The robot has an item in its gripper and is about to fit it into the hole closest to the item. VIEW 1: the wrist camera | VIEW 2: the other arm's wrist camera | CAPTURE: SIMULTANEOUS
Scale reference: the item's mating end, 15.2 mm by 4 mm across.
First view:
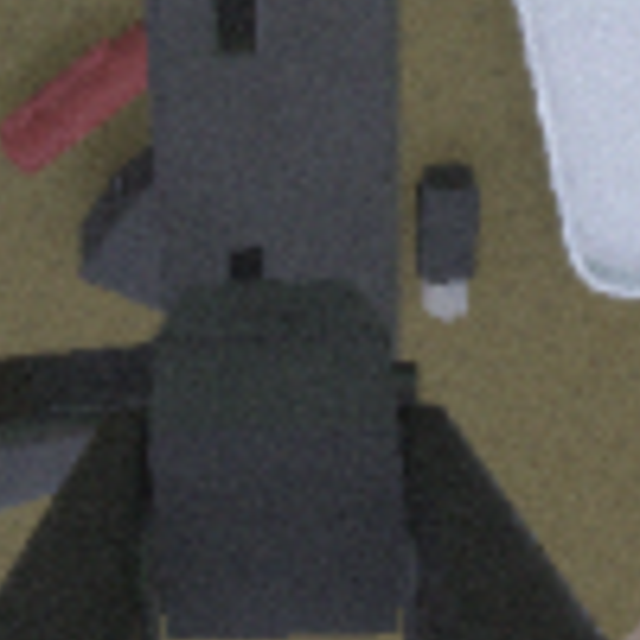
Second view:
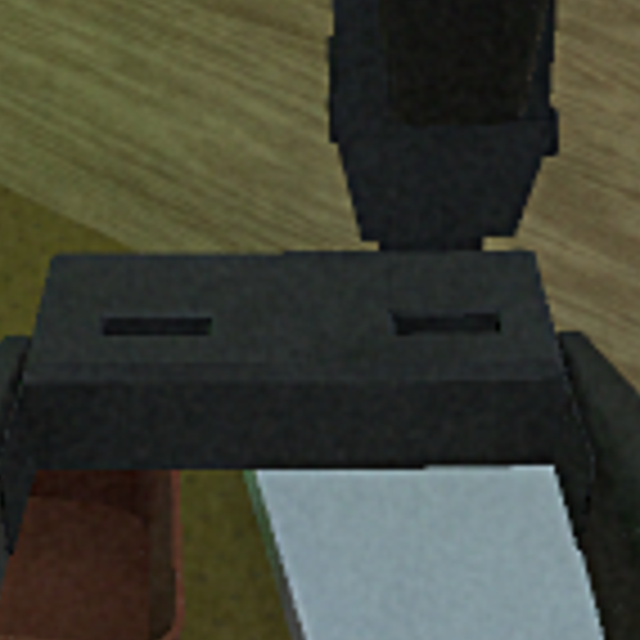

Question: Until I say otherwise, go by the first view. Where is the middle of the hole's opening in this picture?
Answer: [246, 304]

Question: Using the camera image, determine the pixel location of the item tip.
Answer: [270, 329]

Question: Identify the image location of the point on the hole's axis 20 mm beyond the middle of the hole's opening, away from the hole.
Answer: [244, 383]

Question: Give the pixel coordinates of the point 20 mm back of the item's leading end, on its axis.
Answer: [273, 410]

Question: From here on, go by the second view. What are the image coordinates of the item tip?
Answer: [430, 244]

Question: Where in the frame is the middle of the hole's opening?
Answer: [447, 320]

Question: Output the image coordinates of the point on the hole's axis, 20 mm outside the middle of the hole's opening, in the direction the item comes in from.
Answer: [456, 210]

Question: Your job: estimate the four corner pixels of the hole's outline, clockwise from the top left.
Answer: [392, 311], [498, 310], [502, 330], [395, 331]

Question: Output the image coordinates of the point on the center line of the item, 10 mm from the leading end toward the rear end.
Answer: [432, 187]

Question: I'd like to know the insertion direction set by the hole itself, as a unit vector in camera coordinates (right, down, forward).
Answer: [0.01, 0.84, 0.54]

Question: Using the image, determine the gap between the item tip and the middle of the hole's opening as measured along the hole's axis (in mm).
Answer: 11.7

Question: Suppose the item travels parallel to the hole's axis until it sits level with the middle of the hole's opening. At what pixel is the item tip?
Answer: [426, 307]

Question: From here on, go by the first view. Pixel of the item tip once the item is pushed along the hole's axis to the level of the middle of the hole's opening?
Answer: [270, 285]

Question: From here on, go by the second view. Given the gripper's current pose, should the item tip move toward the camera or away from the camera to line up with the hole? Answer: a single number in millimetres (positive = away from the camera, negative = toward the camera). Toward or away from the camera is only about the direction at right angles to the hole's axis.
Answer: -2.9

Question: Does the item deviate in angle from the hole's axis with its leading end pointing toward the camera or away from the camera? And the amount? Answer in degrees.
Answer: 0 deg

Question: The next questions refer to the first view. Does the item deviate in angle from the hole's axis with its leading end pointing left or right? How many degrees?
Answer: 1 deg left

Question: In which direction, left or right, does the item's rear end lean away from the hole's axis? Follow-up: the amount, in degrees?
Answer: 1 deg right
